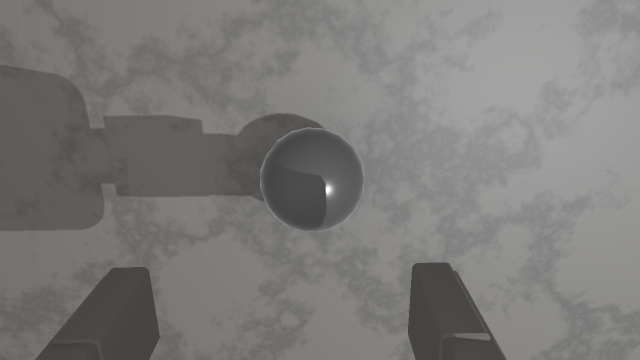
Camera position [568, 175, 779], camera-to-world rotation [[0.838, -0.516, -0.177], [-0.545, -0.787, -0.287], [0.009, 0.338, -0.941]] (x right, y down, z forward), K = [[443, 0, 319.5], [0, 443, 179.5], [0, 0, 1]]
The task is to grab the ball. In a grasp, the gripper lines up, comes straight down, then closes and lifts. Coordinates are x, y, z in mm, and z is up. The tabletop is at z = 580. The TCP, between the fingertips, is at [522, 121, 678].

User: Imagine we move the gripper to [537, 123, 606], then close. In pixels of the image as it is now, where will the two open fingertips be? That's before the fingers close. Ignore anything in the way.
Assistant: [239, 177] and [404, 175]

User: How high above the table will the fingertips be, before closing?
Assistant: 26 mm

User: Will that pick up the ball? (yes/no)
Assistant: yes
